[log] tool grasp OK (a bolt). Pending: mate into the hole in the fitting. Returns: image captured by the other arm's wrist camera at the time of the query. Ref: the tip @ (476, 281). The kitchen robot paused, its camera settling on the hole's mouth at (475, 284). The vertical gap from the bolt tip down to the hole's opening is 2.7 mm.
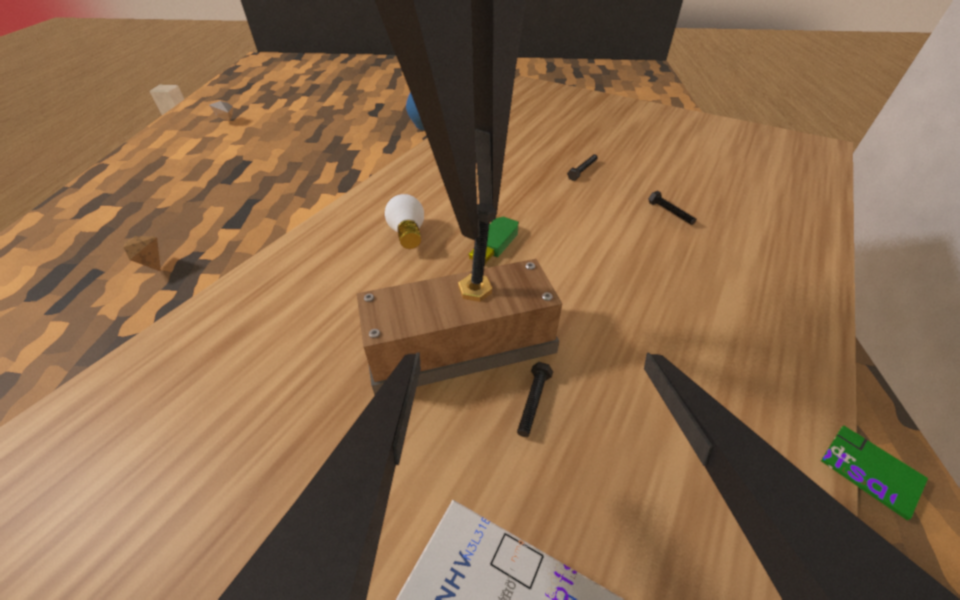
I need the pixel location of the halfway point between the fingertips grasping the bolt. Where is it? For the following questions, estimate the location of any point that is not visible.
(479, 227)
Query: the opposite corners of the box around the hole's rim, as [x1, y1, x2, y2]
[468, 280, 481, 289]
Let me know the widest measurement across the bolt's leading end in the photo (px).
12 px
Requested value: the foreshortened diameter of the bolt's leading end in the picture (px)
7 px
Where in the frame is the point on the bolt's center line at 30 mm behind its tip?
(482, 223)
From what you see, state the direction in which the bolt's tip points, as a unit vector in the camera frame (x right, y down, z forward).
[-0.09, 0.79, 0.61]
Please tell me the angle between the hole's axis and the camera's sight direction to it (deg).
46 degrees
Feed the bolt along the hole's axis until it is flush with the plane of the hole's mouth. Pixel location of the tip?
(476, 285)
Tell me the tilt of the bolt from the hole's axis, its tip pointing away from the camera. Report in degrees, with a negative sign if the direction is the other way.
-8
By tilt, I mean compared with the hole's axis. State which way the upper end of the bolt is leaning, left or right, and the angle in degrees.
Right, 5 degrees
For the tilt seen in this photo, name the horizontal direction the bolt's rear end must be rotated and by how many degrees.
Left, 5°
